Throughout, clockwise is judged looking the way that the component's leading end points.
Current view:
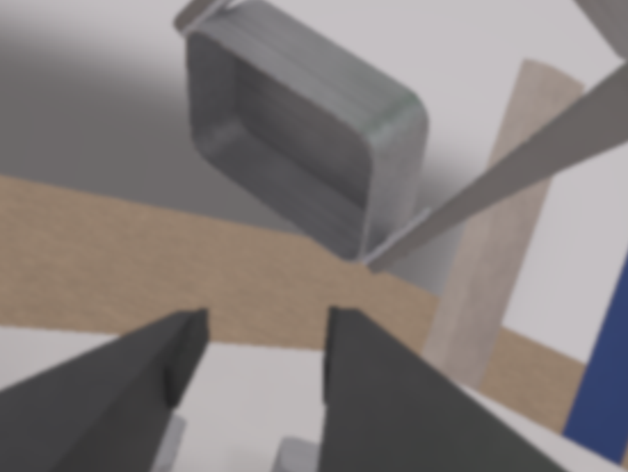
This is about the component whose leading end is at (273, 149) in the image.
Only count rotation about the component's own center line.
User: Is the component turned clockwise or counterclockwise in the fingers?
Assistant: Clockwise
